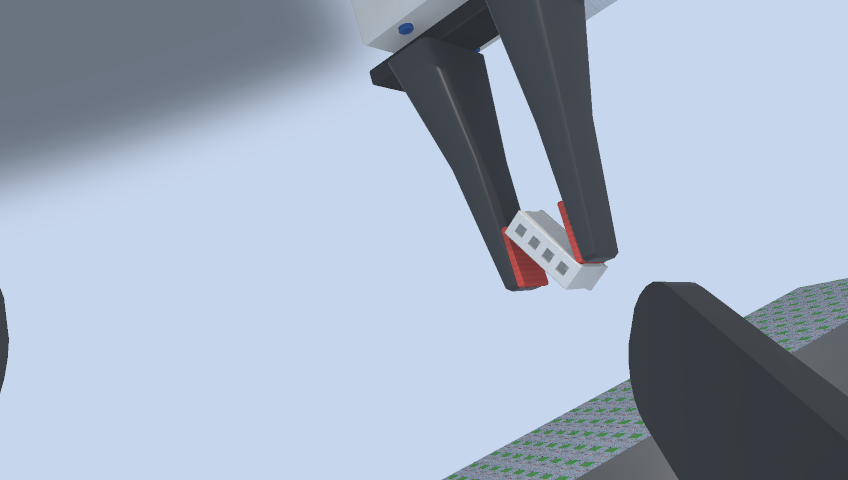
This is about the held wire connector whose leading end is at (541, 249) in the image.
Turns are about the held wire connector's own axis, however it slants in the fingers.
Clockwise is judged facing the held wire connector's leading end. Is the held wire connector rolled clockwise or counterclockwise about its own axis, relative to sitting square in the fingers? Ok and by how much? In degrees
counterclockwise, 32°
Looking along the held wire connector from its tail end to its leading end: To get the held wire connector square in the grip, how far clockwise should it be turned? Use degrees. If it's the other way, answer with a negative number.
-32
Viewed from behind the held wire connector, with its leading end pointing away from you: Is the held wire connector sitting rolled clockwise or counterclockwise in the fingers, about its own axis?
clockwise
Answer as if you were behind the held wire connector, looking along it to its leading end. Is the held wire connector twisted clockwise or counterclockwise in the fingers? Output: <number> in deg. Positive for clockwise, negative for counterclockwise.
32
